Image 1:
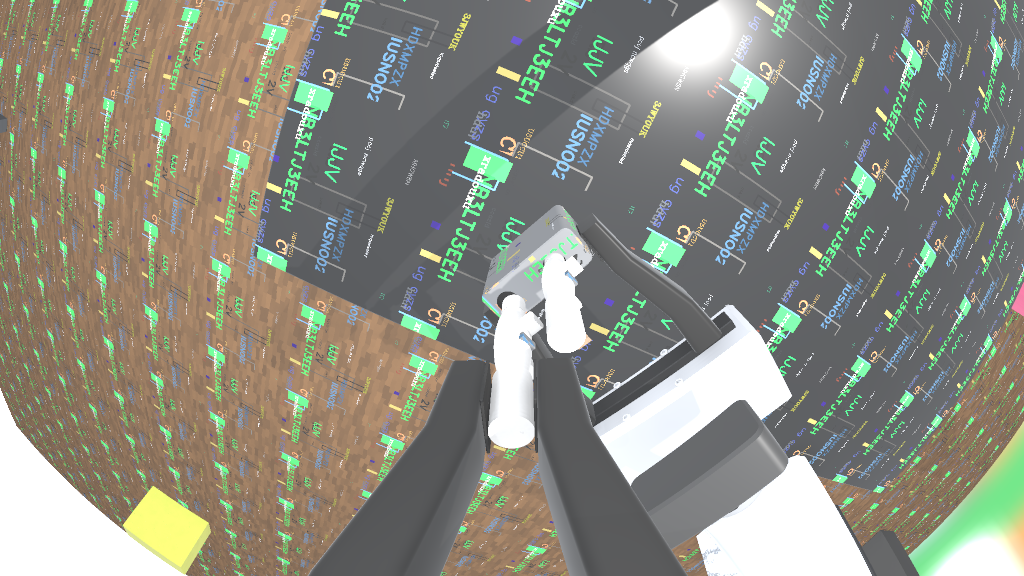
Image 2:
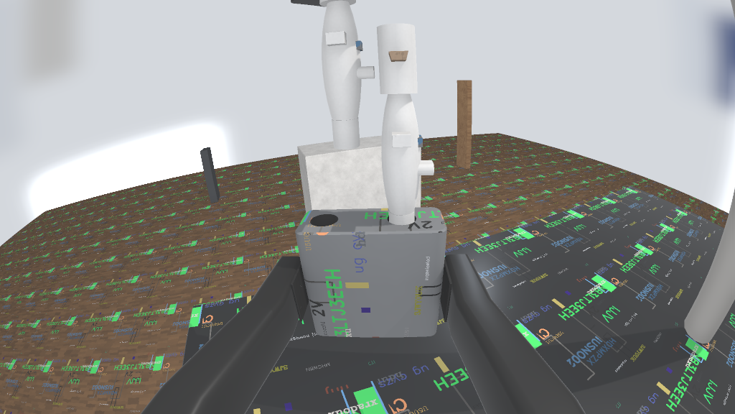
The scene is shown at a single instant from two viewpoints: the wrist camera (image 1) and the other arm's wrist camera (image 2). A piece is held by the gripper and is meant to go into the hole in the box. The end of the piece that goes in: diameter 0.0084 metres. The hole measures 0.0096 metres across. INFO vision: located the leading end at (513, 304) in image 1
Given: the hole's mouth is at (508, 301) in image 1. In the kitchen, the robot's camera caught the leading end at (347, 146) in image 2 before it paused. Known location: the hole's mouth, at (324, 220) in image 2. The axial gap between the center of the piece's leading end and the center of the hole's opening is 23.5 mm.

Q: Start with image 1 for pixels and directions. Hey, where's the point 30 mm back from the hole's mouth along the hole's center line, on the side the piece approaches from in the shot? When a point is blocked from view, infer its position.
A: (504, 336)
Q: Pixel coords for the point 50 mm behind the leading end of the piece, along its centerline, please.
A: (512, 390)
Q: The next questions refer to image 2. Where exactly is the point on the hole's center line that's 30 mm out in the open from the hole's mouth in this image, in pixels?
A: (314, 130)
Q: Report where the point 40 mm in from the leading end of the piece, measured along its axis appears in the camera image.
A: (339, 21)
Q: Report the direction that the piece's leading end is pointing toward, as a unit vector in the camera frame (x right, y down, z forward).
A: [0.05, 0.90, 0.43]
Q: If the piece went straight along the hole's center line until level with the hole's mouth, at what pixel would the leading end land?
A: (352, 213)
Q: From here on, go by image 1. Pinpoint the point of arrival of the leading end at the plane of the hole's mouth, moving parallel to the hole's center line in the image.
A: (515, 280)
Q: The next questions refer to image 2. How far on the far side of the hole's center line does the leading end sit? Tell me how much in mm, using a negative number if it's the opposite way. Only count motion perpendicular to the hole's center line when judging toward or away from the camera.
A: +3.2
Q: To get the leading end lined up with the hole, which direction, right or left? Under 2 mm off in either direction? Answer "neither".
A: left
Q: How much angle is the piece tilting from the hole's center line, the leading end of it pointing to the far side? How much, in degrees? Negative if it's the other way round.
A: +2.0
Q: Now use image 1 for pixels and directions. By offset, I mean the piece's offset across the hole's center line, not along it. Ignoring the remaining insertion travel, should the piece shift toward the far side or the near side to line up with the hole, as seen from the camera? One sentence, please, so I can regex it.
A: It should shift toward the far side.
